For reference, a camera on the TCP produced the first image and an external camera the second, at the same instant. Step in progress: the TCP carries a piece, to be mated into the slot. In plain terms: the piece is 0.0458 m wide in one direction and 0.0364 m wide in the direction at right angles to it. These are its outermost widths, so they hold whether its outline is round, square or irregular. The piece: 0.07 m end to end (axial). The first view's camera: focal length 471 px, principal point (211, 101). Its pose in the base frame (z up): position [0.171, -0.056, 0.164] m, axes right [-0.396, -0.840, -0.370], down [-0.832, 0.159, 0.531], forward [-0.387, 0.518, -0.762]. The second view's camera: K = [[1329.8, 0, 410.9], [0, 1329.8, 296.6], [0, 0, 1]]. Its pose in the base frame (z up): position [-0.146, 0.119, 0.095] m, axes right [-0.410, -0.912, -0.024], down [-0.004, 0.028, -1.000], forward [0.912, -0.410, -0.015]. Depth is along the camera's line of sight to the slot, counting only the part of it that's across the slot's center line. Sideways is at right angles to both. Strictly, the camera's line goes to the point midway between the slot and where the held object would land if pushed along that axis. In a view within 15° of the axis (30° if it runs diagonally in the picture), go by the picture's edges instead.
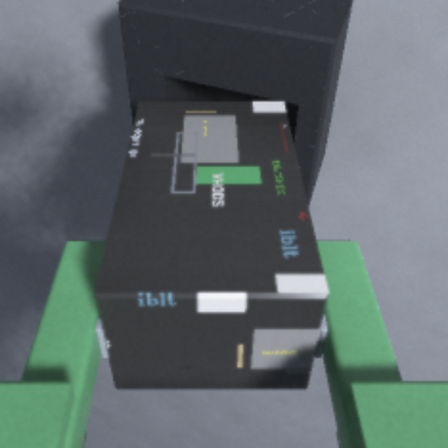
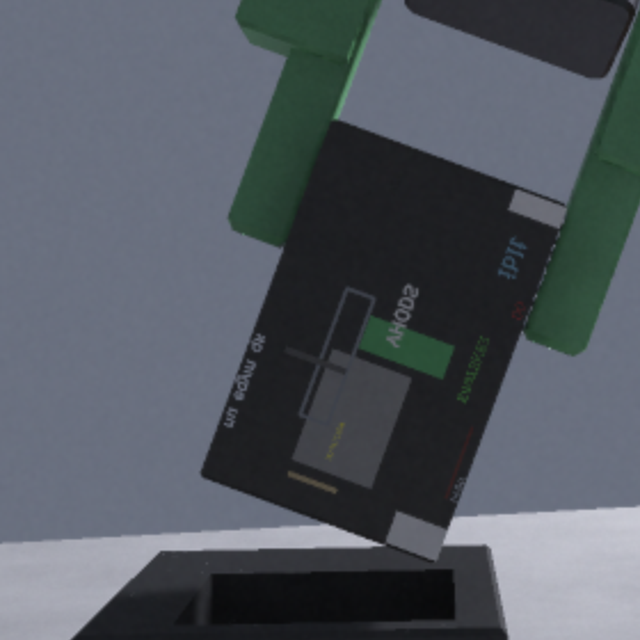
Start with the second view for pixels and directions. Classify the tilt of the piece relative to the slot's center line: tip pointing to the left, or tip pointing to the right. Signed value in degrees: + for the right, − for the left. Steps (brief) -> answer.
Tip at (323, 506)
50 mm back along its center line: (413, 266)
If it were straight, that would be at (317, 250)
The difference has a component of 95.2 px to the right
At about 5.13 px/mm, that's 95.2 / 5.13 = 18.6 mm
Its tail end leans asin(18.6 / 50) = 22° that way, so its tip points to the left
Final answer: -22

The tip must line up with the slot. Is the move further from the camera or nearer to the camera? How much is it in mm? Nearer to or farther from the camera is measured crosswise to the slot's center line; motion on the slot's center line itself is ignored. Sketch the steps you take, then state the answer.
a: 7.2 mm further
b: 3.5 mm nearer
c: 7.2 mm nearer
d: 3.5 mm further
The second view: tip at (323, 506), slot at (323, 595)
The first view: tip at (211, 145), slot at (227, 134)
Let g be the gap along the axis, d the offset away from the second view's camera, and s the offset to the right in the second view
s ≈ 0.5 mm
In the second view it looks 16.8 mm out along the axis: 0.97 g + 0.23 d = 16.8
In the first view it looks 5.8 mm out along the axis: 0.68 g - 0.65 d - 0.34 s = 5.8
Solving: g = 15.6 mm, d = 7.2 mm
Final answer: c
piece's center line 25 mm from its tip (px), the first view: (211, 198)
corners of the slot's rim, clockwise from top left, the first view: (164, 75), (299, 104), (287, 191), (169, 159)
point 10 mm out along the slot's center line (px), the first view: (217, 151)
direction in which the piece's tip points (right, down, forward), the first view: [0.00, -0.54, 0.84]
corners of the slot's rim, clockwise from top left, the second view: (210, 573), (453, 569), (456, 620), (171, 625)
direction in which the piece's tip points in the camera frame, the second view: [-0.35, 0.94, -0.01]
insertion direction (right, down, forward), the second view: [0.02, 1.00, 0.01]
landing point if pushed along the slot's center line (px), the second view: (325, 586)
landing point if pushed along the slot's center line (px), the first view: (227, 119)
